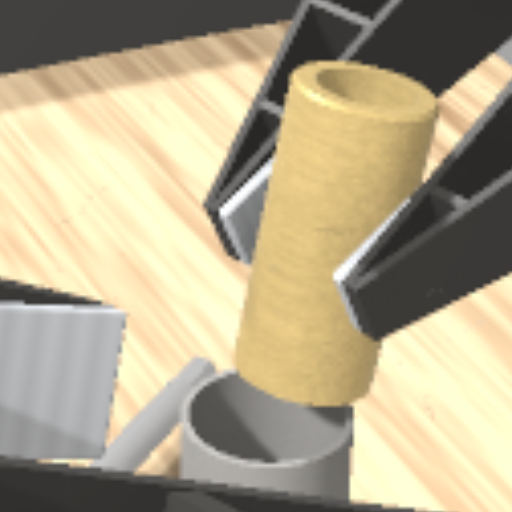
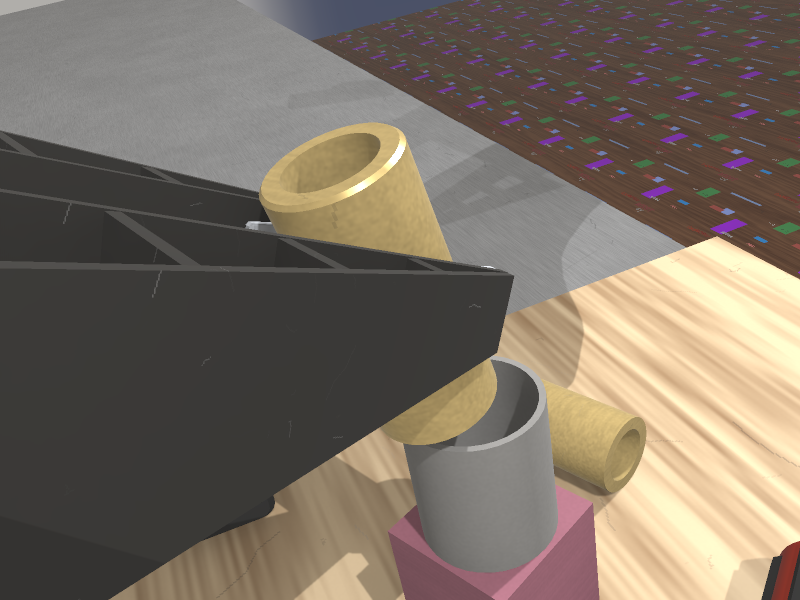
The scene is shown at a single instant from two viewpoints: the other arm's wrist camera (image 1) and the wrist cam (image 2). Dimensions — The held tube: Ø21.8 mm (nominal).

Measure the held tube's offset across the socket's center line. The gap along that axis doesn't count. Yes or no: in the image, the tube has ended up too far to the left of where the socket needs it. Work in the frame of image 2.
Yes

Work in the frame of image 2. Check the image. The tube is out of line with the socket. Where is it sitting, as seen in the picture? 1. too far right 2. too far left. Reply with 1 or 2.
2

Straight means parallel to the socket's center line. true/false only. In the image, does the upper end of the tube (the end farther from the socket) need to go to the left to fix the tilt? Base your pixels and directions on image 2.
false

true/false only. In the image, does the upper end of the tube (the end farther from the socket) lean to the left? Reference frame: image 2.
true

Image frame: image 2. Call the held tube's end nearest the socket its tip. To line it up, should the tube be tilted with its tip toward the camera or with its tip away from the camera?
Tilt it 5° with its tip toward the camera.

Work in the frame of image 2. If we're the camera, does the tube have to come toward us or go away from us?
away from us

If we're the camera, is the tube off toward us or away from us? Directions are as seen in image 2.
toward us

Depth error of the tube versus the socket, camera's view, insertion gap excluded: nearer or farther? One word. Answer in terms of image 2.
nearer
